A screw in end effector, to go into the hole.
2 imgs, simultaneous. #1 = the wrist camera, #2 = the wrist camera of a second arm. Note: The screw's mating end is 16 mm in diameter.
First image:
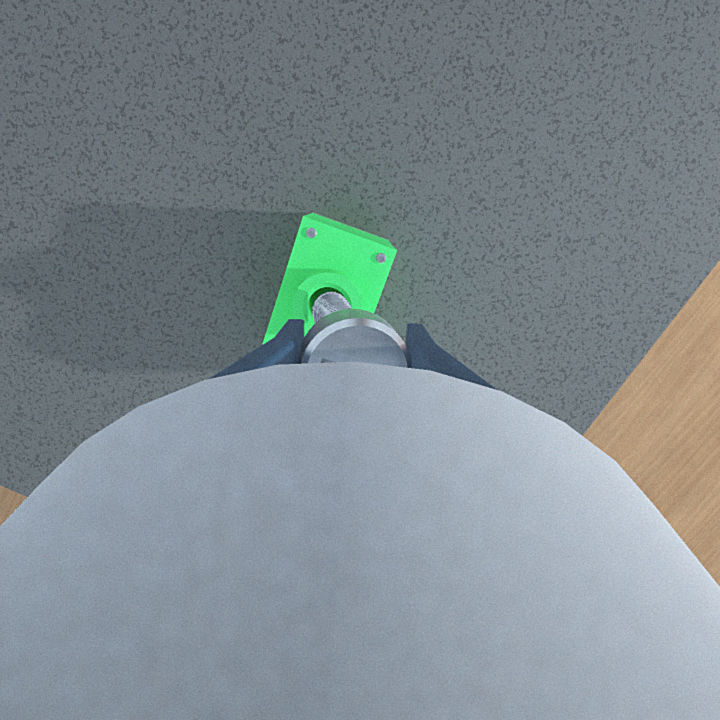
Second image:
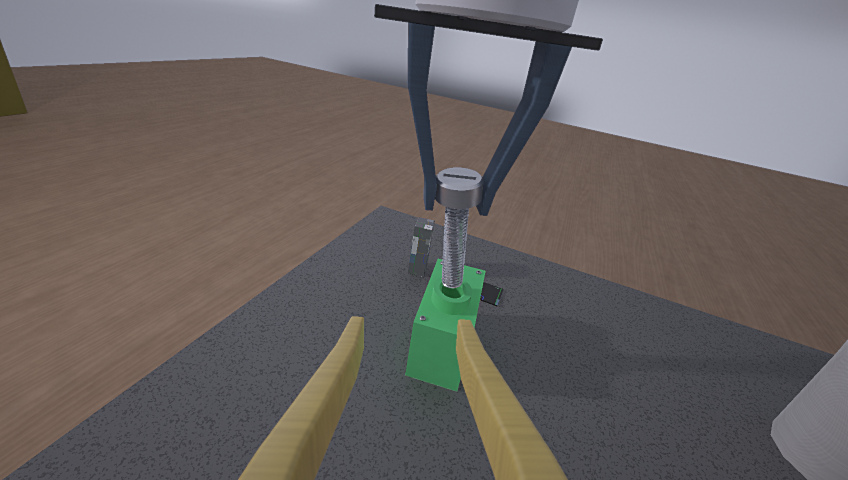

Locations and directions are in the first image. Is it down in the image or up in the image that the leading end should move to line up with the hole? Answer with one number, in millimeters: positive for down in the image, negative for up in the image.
0.0
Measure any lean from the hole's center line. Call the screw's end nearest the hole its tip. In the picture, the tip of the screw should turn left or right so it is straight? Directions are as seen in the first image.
right
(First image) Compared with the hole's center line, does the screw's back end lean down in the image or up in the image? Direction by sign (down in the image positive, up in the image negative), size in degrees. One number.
1
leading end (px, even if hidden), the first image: (331, 310)
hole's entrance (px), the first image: (327, 307)
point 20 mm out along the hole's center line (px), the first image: (325, 317)
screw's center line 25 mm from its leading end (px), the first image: (336, 324)
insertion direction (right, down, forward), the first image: [-0.02, -0.28, 0.96]
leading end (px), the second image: (452, 281)
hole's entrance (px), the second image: (452, 288)
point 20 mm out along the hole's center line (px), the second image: (457, 268)
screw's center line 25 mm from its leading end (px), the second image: (453, 255)
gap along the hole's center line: 7.0 mm
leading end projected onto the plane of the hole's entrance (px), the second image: (450, 288)
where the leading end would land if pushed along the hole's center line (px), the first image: (331, 307)
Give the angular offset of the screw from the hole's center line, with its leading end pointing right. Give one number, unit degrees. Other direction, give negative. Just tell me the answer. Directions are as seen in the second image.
6
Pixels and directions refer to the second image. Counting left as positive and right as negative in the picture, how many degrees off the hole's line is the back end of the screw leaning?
6°
